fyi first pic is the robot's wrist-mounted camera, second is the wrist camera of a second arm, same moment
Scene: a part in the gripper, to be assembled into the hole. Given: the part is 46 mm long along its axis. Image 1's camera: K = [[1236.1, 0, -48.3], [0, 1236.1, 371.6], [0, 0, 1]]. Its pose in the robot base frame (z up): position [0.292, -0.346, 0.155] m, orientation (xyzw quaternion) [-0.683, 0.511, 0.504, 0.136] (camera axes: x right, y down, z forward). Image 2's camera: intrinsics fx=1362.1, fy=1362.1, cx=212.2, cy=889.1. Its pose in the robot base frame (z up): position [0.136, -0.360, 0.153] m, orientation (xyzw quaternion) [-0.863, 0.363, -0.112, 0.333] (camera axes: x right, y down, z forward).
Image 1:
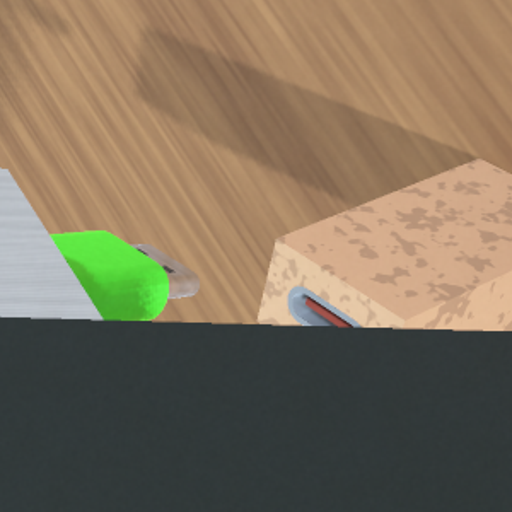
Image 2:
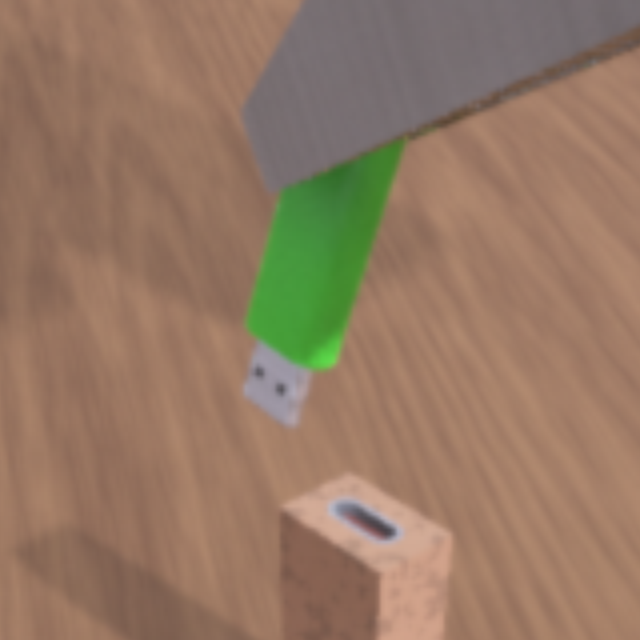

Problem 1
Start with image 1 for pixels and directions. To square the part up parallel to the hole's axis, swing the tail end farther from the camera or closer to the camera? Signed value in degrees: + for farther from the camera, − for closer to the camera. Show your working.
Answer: If it were straight, the part would be seen about 52° from end-on
It's seen about 36° from end-on
Its tail end leans 52 - 36 = 16° closer to the camera, so its tip points farther from the camera
Final answer: 16

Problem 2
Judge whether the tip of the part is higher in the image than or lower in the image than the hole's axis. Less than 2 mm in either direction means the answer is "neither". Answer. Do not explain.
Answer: Higher

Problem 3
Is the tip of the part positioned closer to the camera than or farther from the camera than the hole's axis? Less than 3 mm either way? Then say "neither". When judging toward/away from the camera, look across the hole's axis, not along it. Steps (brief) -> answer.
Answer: Image 1: tip at [169, 269], hole at [325, 321]
Image 2: tip at [270, 410], hole at [364, 520]
Let g be the gap along the axis, d the offset away from image 1's camera, and s the offset downward in image 1
s ≈ -10.6 mm
In image 1 it looks 11.5 mm out along the axis: 0.73 g + 0.69 d + 0.04 s = 11.5
In image 2 it looks -10.5 mm across the axis (right is positive): -1.0 d + 0.01 s = -10.5
Solving: g = 6.5 mm, d = 10.4 mm
Final answer: Farther

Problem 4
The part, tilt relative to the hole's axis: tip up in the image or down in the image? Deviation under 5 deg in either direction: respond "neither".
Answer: Down
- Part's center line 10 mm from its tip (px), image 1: [106, 277]
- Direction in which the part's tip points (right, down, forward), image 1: [0.72, -0.13, 0.68]
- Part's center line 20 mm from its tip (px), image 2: [327, 215]
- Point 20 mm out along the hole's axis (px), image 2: [372, 336]
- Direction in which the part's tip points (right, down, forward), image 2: [-0.25, 0.71, 0.65]
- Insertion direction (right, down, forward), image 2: [0.05, 0.66, 0.75]
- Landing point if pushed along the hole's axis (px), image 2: [271, 464]
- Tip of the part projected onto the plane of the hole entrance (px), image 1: [216, 250]
